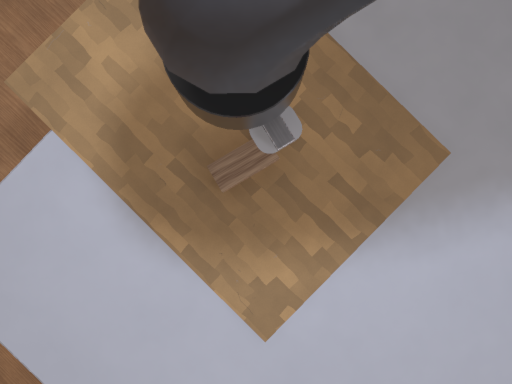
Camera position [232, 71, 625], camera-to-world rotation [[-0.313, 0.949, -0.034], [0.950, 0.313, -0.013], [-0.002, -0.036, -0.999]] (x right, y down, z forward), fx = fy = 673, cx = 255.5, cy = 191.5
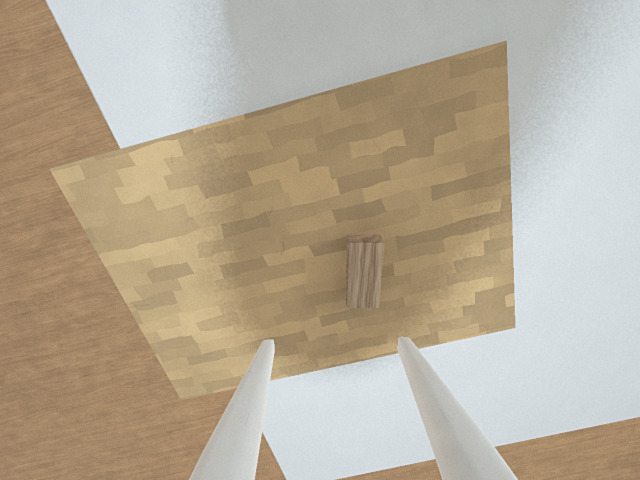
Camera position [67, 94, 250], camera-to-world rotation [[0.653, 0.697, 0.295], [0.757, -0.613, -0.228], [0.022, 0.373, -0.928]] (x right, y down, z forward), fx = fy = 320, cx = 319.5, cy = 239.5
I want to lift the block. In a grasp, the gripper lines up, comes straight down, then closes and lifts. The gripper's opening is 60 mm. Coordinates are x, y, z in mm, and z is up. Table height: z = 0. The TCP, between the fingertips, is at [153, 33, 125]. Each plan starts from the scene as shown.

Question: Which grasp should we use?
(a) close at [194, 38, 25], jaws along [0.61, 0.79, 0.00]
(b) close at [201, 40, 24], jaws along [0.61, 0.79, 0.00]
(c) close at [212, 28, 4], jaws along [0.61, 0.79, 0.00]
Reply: (c)

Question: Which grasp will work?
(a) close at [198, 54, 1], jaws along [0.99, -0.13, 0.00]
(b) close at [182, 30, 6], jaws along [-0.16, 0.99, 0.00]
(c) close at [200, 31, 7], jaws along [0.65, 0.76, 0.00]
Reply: (c)

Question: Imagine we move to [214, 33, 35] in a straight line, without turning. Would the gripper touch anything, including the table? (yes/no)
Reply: no

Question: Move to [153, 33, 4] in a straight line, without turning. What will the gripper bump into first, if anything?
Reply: The block

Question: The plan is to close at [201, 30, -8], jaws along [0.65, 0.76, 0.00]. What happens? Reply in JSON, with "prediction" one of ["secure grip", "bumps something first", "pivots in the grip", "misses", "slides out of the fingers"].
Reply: {"prediction": "bumps something first"}

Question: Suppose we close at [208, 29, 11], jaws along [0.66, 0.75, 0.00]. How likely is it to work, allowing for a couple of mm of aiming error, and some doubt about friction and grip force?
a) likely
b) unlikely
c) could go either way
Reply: a
